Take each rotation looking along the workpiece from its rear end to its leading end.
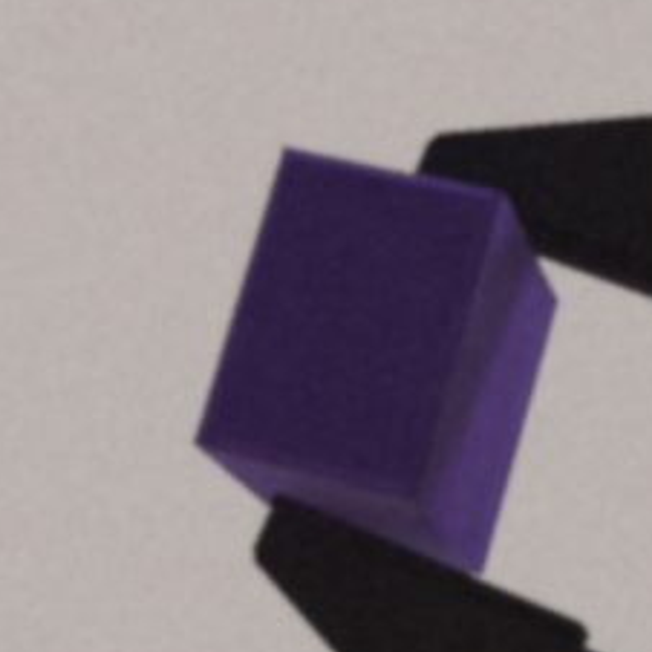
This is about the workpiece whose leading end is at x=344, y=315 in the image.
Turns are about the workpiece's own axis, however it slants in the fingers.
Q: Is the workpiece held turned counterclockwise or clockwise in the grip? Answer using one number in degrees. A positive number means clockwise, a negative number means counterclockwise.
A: 8
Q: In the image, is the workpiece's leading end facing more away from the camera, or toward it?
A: toward
